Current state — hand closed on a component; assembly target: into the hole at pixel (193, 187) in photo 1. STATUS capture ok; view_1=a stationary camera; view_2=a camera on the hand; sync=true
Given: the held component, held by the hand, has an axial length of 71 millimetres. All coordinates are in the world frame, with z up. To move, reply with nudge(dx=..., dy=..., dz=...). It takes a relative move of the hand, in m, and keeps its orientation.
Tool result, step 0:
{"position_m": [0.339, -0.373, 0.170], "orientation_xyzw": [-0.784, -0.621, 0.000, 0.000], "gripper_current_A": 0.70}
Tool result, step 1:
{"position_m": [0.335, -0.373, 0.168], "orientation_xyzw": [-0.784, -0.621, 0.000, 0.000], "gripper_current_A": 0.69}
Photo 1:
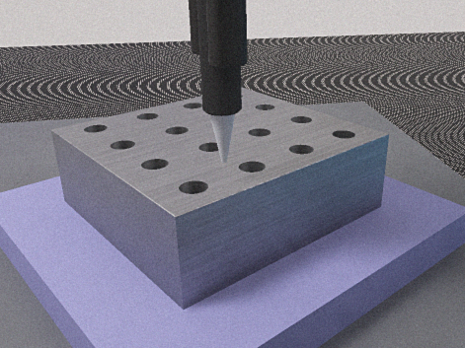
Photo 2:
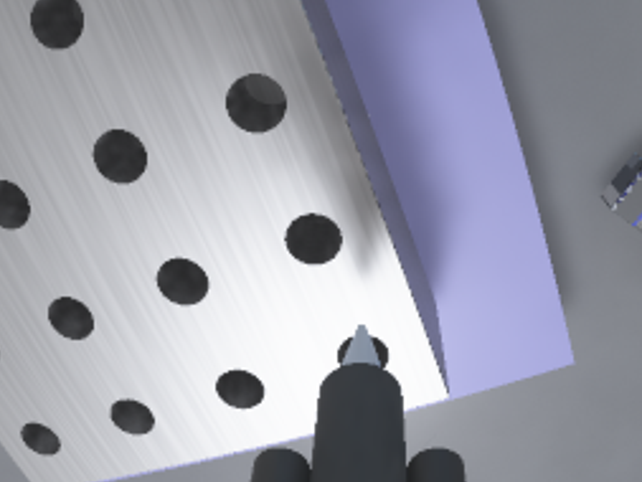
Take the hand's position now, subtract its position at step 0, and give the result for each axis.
[-0.004, 0.000, -0.002]
